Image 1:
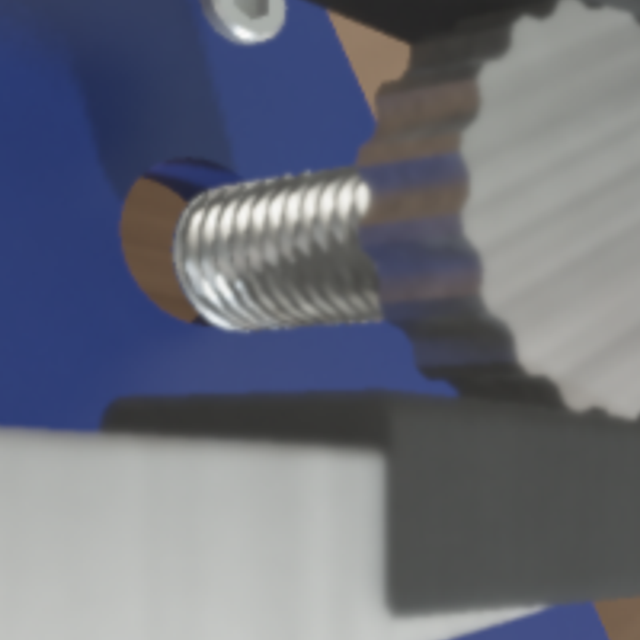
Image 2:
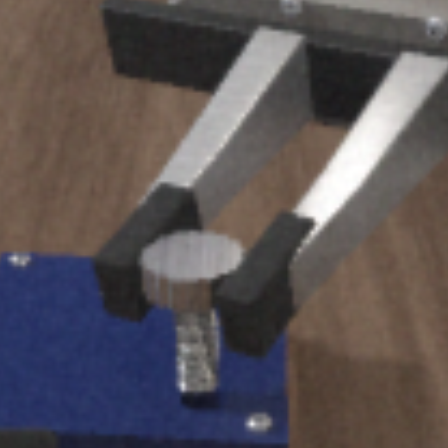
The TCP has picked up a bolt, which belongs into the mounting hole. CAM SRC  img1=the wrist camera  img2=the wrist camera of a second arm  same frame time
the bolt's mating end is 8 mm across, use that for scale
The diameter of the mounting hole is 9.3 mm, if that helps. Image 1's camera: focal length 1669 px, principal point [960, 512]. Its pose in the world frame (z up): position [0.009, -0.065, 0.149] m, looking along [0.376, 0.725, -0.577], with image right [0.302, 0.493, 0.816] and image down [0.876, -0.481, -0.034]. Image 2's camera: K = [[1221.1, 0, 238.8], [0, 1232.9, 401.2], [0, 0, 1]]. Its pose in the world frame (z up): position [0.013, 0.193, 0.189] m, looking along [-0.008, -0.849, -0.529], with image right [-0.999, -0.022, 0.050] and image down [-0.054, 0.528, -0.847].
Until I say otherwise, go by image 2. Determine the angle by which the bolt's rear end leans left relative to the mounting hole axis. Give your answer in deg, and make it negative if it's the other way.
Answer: 4
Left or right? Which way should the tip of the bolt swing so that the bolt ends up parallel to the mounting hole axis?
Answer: Left
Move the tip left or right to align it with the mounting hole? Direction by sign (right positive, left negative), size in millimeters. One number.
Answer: 1.1
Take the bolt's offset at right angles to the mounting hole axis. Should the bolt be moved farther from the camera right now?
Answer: No
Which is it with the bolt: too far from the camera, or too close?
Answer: Too far from the camera, 0.8 mm.
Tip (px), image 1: [234, 259]
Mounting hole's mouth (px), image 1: [203, 242]
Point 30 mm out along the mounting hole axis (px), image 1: [572, 157]
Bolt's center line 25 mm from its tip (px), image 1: [576, 218]
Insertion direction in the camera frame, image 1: [-0.82, 0.03, 0.58]
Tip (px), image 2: [198, 382]
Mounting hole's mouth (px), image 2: [203, 399]
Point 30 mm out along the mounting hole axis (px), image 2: [209, 259]
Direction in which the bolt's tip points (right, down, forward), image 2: [0.02, 0.82, 0.57]
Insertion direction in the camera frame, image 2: [-0.05, 0.85, 0.53]
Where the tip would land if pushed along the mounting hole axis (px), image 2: [198, 396]
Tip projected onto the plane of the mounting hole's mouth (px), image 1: [201, 266]
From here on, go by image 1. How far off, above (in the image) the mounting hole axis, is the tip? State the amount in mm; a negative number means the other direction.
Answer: -1.3
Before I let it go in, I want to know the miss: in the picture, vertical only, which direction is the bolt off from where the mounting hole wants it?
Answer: Down
